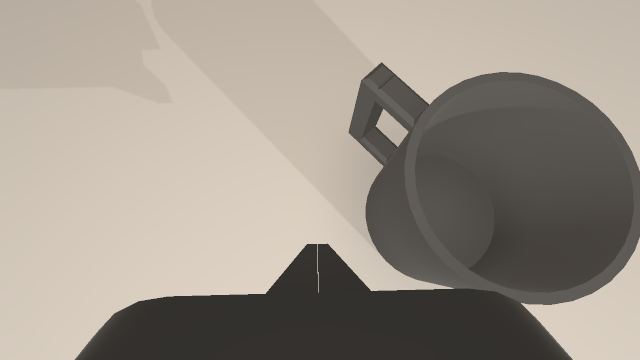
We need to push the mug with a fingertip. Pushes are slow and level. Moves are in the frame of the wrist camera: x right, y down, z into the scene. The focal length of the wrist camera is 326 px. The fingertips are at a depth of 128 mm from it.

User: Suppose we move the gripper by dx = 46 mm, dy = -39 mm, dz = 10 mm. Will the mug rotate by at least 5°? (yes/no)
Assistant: yes

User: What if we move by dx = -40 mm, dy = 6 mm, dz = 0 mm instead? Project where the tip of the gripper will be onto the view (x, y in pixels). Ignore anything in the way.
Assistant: [215, 266]

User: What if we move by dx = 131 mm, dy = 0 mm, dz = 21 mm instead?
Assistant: [605, 240]
